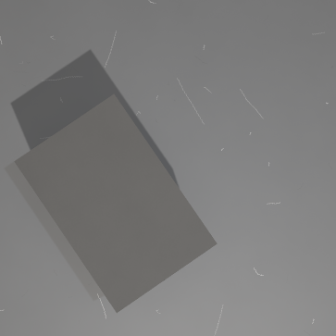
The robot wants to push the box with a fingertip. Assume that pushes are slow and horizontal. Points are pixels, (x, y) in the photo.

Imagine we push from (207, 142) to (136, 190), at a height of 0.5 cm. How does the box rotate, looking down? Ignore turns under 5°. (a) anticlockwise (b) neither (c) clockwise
b
